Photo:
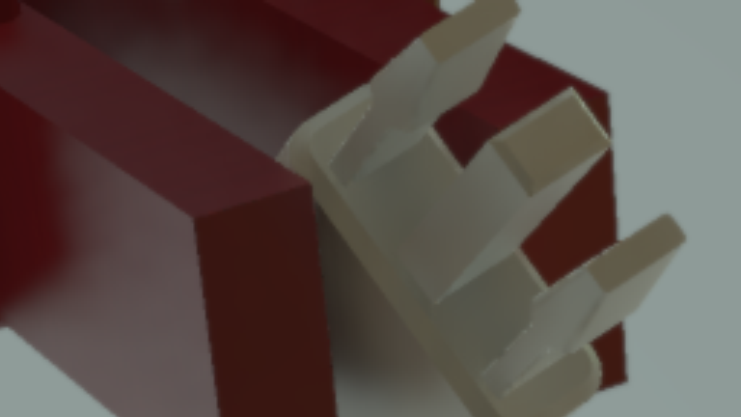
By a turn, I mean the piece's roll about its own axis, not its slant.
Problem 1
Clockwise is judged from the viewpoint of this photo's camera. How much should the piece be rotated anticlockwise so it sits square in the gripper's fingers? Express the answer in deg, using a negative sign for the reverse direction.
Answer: -15
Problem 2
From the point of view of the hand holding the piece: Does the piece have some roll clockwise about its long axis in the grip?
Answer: Yes
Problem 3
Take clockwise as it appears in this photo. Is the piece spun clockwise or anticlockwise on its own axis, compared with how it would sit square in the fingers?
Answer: Anticlockwise
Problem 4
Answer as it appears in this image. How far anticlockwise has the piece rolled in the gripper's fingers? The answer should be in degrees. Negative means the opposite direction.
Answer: 15
